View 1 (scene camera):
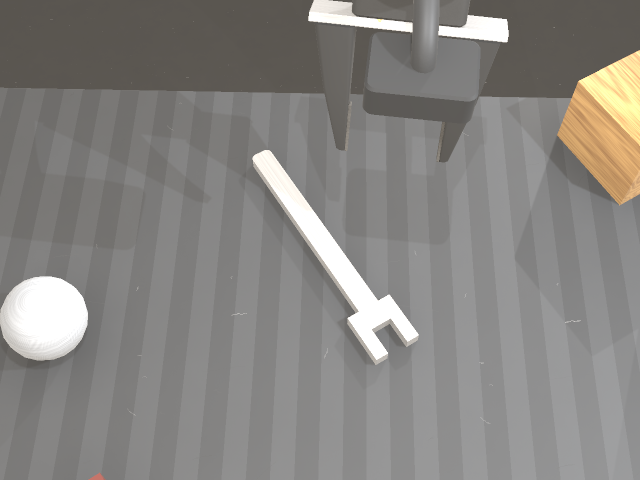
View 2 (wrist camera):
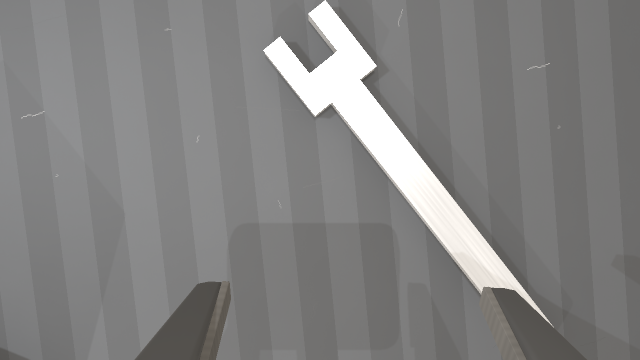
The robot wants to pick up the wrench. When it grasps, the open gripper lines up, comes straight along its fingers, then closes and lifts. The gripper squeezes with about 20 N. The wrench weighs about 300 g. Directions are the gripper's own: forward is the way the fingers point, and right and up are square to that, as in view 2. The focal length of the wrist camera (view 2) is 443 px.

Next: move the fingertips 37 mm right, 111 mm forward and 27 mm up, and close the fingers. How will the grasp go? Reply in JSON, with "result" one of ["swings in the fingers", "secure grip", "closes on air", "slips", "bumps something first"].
{"result": "closes on air"}

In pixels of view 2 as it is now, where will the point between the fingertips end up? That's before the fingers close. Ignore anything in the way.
[425, 70]

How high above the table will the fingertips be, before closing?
27 mm
